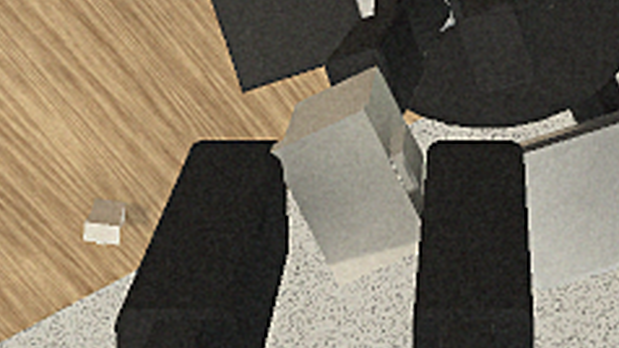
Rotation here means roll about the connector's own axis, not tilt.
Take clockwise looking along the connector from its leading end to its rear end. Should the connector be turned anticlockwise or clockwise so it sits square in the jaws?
Anticlockwise

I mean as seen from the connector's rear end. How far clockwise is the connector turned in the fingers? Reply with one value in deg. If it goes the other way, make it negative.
-26
